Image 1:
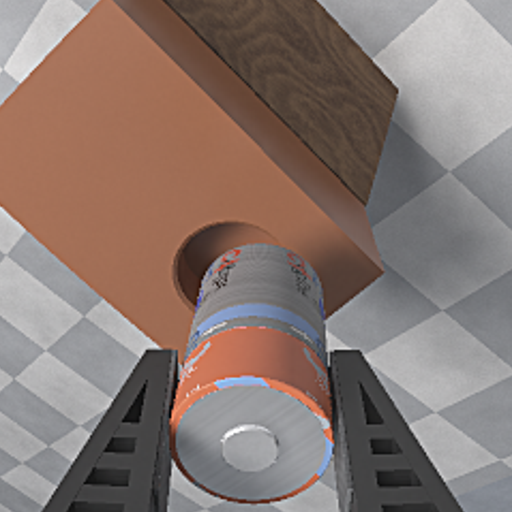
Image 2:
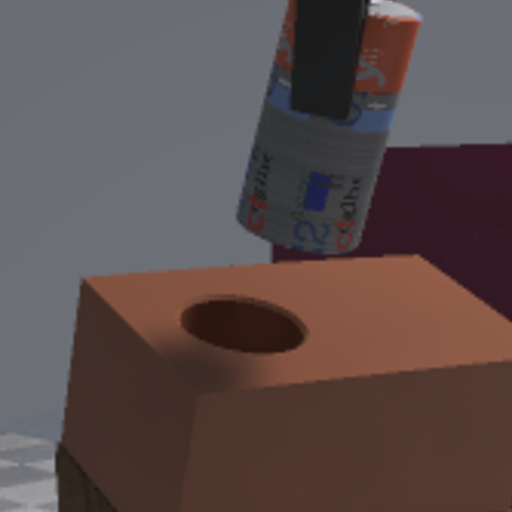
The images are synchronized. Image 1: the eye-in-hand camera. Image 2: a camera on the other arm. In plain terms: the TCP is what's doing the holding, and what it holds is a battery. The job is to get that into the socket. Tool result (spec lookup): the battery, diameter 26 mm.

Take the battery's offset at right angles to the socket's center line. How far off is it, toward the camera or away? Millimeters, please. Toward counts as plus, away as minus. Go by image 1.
+9.0 mm
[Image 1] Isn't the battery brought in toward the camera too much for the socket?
Yes
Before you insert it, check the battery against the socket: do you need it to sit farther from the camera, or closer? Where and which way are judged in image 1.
Farther
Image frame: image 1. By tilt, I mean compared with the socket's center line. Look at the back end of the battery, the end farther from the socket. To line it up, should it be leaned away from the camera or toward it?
Away
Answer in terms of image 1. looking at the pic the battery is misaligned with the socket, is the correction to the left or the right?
to the left
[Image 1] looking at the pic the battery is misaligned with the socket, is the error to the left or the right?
to the right
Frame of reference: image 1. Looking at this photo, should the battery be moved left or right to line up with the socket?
It should be moved left.
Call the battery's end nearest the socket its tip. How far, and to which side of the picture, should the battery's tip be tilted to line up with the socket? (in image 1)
2° to the left
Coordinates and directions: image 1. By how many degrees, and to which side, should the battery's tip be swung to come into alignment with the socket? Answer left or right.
2 degrees, left
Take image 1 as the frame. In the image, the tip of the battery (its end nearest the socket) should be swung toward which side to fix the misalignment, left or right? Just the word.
left
